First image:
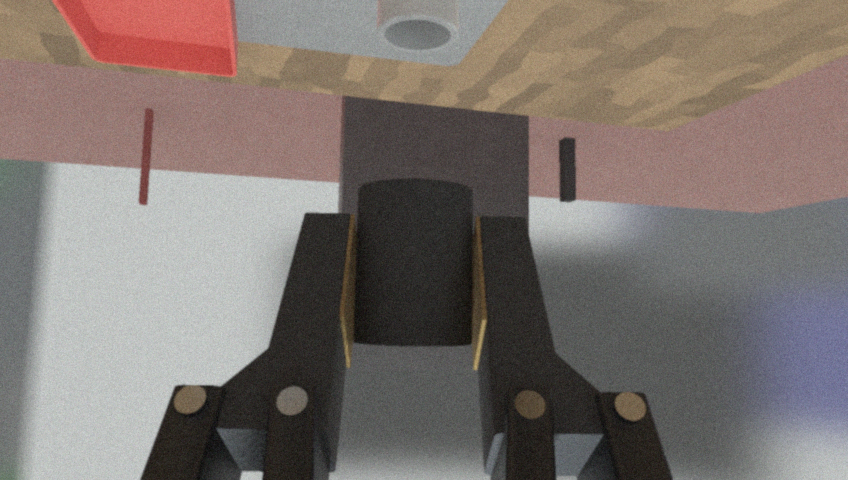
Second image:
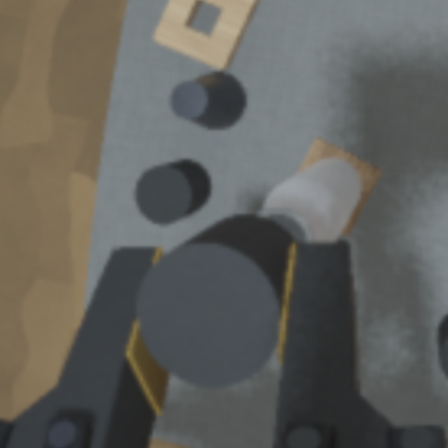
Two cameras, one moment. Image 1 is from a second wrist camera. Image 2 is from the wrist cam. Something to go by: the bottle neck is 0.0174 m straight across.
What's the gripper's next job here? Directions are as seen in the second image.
It's lined up and straight, so push it straight on.
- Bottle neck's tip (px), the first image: (417, 35)
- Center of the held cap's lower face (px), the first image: (415, 190)
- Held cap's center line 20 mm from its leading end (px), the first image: (413, 286)
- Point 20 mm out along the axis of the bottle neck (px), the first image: (415, 126)
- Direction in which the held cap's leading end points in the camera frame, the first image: [0.02, -0.99, 0.11]
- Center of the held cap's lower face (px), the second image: (248, 273)
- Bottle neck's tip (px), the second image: (278, 242)
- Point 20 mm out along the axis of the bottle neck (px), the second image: (262, 259)
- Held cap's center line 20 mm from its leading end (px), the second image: (223, 299)
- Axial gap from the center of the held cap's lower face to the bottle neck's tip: 34 mm
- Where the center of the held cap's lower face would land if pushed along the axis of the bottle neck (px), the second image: (277, 242)
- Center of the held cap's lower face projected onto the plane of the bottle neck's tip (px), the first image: (418, 36)
